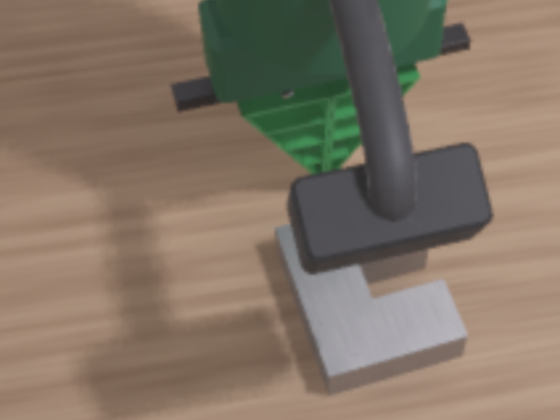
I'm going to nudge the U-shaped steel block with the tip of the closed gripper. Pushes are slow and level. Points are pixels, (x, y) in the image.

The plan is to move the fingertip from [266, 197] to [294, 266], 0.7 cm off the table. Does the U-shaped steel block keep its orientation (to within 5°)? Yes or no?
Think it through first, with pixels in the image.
In the image, it goes mostly down.
The center of mass is at [364, 293].
The push's line passes left of the center of mass.
Pushing down, left of the center of mass, turns it counterclockwise.
Answer: No
